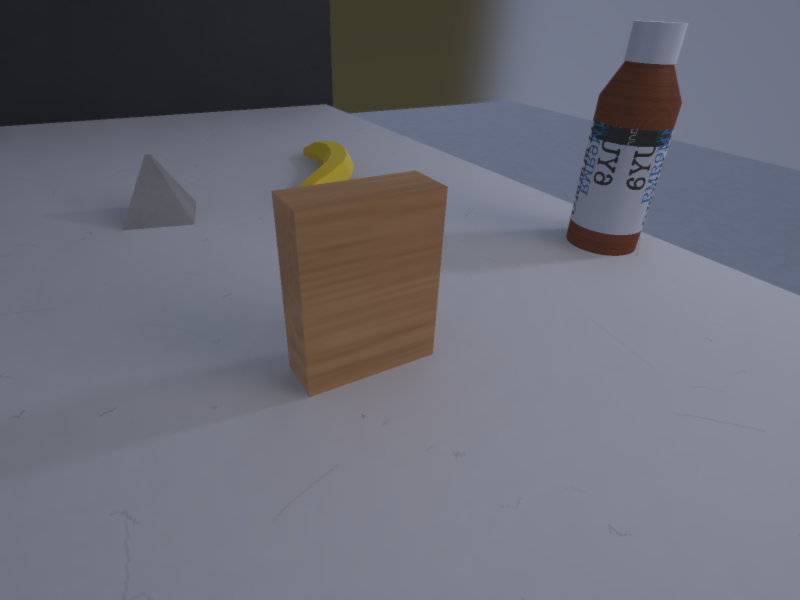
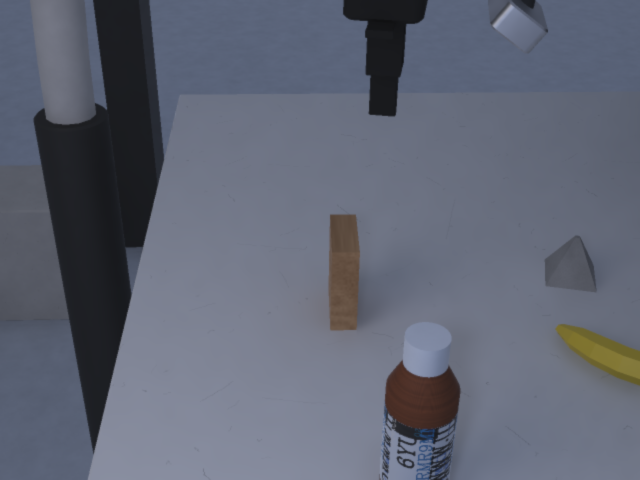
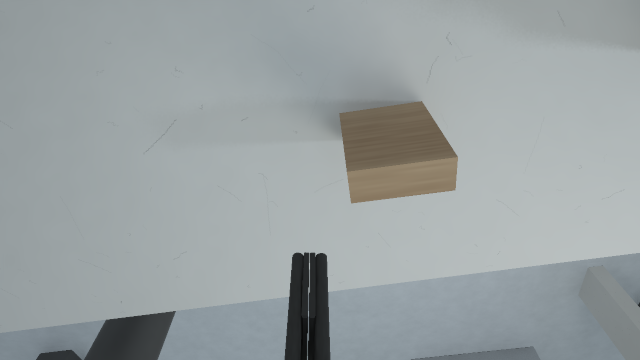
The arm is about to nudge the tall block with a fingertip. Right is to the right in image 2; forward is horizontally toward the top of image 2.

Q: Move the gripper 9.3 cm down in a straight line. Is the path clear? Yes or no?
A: Yes
